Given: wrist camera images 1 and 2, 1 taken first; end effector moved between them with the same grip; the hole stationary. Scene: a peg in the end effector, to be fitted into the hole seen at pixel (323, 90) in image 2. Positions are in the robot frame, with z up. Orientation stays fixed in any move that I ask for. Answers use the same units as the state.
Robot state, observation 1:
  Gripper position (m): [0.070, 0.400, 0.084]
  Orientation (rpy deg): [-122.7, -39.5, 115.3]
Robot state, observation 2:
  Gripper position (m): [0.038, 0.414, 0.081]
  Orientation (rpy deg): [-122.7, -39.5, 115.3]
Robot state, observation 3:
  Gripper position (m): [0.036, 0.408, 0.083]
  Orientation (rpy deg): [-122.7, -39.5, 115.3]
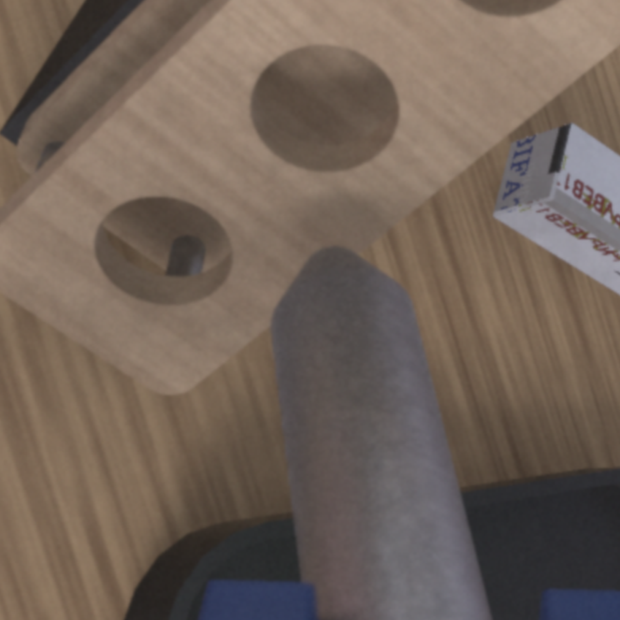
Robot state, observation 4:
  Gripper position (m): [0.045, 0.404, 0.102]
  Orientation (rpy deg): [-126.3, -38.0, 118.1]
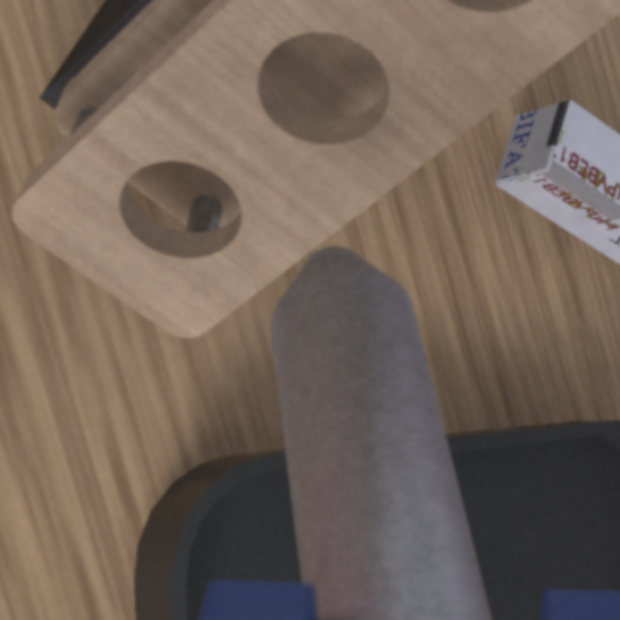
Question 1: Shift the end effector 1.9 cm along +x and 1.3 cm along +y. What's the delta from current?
[0.019, 0.013, 0.000]
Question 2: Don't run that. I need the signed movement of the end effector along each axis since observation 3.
[0.009, -0.004, 0.019]
